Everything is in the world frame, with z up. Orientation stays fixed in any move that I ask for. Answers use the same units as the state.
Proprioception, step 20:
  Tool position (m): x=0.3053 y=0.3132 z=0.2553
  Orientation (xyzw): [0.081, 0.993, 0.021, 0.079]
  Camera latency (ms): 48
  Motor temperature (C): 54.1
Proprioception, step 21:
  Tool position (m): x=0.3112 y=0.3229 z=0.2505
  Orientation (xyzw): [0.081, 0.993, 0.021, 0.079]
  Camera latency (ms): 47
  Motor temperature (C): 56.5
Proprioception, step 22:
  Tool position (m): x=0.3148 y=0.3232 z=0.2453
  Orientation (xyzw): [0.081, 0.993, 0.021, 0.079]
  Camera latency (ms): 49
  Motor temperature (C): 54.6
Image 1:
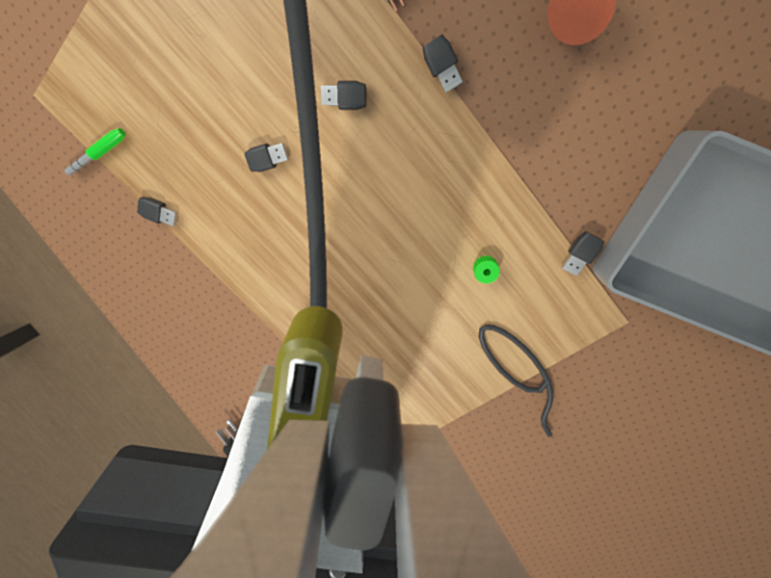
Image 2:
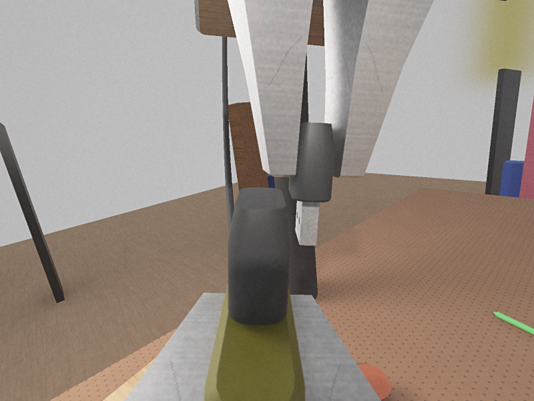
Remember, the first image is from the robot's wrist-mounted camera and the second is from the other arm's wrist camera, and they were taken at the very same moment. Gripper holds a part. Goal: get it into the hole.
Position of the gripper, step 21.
x=0.3112 y=0.3229 z=0.2505
